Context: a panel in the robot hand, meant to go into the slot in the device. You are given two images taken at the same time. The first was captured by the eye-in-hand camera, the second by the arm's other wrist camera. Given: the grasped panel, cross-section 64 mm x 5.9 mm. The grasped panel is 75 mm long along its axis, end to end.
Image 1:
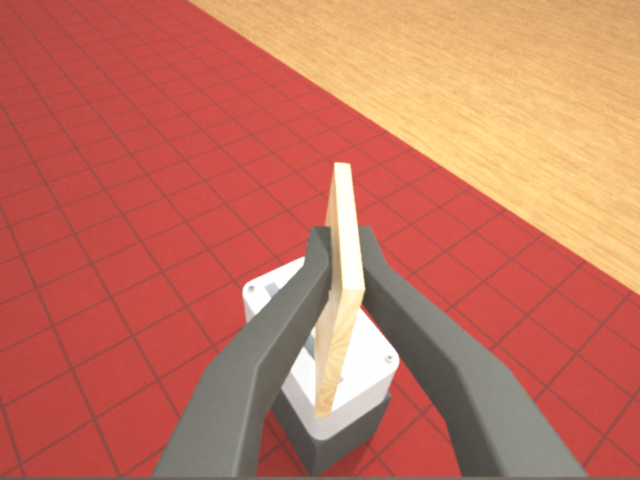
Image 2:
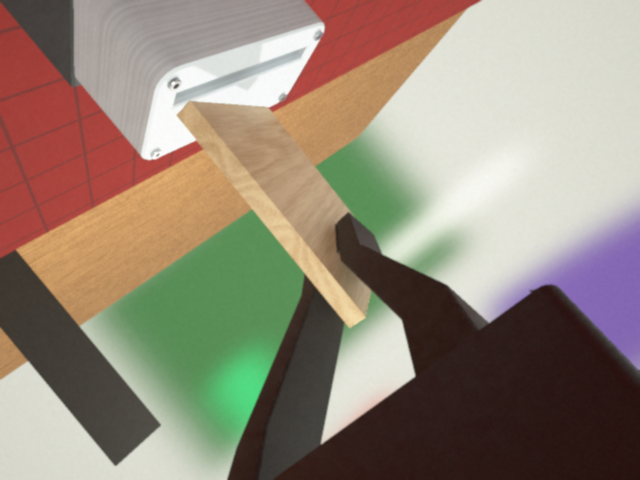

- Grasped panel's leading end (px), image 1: [321, 347]
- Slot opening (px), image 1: [300, 329]
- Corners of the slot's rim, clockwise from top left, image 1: [262, 285], [273, 280], [345, 379], [332, 387]
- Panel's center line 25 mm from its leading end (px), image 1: [328, 311]
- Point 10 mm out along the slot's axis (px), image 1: [300, 317]
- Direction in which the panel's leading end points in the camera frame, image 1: [-0.11, 0.74, 0.66]
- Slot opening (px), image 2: [248, 73]
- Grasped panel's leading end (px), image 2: [230, 109]
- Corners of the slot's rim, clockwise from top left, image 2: [177, 93], [309, 46], [301, 58], [173, 107]
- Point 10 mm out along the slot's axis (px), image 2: [266, 94]
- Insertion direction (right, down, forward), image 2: [-0.64, -0.76, 0.01]
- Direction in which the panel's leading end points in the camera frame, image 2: [-0.62, -0.78, -0.10]
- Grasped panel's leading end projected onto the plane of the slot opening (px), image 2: [211, 86]
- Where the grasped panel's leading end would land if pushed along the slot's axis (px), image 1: [319, 357]

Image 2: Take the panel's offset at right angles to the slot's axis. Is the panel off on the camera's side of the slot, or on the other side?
the camera's side

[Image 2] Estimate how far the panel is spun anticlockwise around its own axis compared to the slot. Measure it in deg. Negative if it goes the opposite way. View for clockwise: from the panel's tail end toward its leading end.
-33.3

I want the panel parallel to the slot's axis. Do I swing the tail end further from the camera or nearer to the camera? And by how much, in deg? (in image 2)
6.1° nearer

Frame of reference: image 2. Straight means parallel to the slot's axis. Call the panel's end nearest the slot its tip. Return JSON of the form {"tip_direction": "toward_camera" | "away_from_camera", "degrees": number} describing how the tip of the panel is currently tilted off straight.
{"tip_direction": "toward_camera", "degrees": 6.1}
